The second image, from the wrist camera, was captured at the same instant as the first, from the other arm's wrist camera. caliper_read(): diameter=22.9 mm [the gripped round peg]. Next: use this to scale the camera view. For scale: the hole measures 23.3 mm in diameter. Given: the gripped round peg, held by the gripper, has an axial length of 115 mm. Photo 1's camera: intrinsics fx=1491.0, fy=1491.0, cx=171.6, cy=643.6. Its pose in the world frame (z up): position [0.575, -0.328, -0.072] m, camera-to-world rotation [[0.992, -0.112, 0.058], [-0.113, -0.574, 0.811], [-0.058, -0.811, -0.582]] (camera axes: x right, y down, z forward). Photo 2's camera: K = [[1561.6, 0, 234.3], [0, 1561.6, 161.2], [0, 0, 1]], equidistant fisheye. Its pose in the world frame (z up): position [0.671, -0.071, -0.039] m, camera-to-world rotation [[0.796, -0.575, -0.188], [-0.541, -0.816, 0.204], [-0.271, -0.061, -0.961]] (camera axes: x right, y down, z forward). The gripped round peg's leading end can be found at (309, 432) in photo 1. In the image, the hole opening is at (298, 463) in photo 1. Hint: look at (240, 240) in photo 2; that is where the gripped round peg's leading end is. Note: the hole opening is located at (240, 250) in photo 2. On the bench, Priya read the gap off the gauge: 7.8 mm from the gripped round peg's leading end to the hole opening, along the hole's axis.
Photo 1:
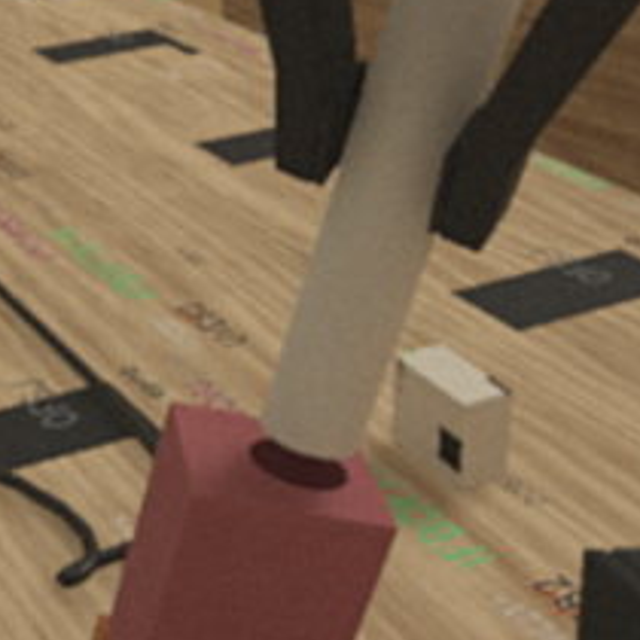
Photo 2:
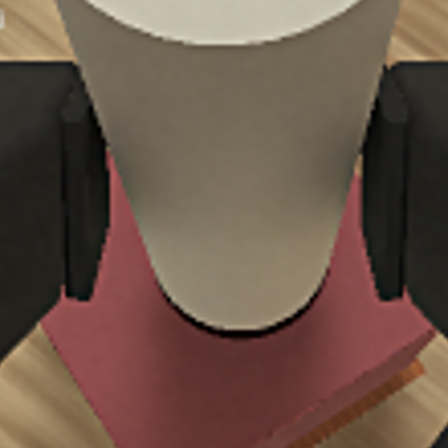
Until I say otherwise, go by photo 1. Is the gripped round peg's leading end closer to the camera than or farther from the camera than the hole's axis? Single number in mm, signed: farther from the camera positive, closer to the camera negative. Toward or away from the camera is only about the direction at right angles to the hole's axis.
0.0
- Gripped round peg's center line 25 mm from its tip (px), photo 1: (344, 327)
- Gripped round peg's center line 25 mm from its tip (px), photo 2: (238, 197)
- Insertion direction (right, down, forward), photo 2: [0.01, 0.24, 0.97]
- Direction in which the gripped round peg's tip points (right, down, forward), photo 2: [0.01, 0.23, 0.97]
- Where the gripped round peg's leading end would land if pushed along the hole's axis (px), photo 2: (240, 251)
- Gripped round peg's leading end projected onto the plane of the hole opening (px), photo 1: (298, 463)
